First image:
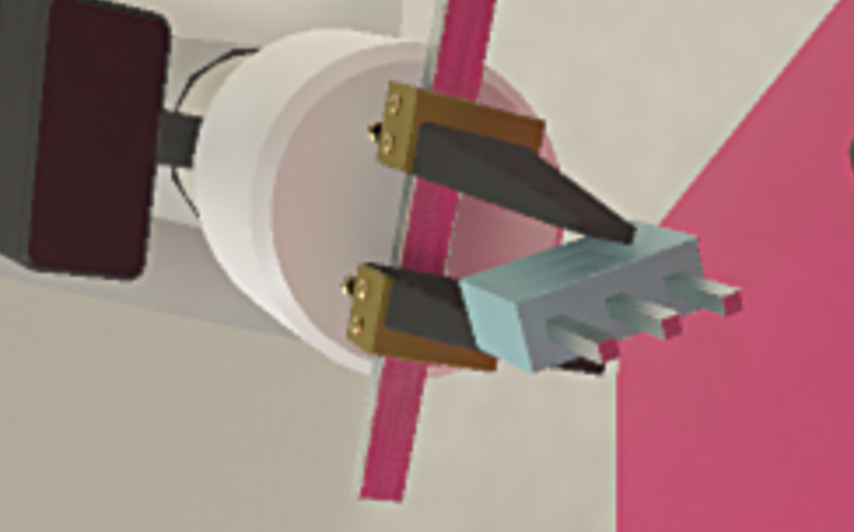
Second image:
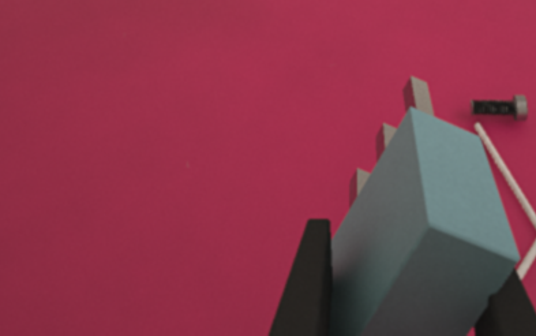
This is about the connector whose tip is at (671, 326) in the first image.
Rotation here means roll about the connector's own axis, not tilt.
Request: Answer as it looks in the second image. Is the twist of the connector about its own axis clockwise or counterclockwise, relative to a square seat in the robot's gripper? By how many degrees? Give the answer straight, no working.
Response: clockwise, 28 degrees
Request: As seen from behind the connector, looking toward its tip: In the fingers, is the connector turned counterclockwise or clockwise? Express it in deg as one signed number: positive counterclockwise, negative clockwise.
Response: -28
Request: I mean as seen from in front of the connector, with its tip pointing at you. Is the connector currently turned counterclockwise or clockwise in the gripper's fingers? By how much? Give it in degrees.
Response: counterclockwise, 28 degrees
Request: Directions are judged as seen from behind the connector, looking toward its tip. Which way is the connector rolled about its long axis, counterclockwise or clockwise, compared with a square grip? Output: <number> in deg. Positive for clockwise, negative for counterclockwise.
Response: +28
